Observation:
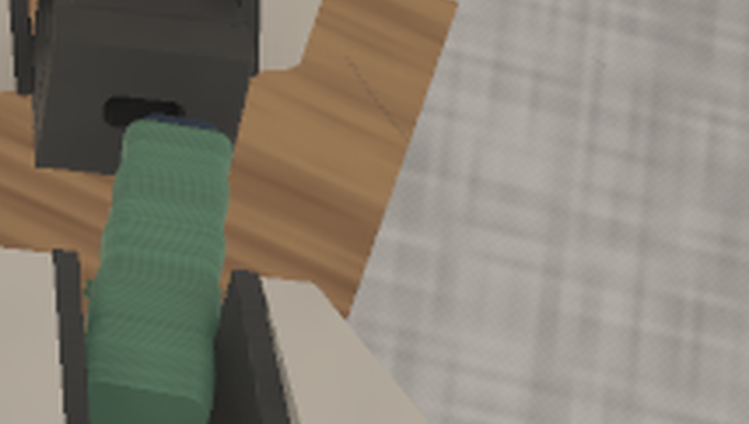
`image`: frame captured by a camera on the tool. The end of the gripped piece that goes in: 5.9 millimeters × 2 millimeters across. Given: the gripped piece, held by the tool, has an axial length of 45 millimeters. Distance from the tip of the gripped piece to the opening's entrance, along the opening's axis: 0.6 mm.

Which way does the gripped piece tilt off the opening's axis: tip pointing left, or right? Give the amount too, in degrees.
8° right
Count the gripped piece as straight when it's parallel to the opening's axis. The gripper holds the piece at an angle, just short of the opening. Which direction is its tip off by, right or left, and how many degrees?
Right, 8 degrees
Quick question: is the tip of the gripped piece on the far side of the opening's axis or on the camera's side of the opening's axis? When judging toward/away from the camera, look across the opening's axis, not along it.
far side
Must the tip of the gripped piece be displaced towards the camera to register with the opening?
yes
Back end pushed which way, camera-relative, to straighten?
Away from the camera.
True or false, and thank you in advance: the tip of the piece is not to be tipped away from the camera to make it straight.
True
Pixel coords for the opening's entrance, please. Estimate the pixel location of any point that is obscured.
(143, 114)
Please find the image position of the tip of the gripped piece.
(180, 128)
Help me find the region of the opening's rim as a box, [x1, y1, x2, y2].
[102, 96, 184, 132]
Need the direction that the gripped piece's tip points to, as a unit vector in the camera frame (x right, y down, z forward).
[0.17, -0.46, 0.87]
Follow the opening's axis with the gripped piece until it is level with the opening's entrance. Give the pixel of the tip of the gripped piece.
(179, 124)
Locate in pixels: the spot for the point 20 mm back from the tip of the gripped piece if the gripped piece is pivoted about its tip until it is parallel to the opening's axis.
(206, 258)
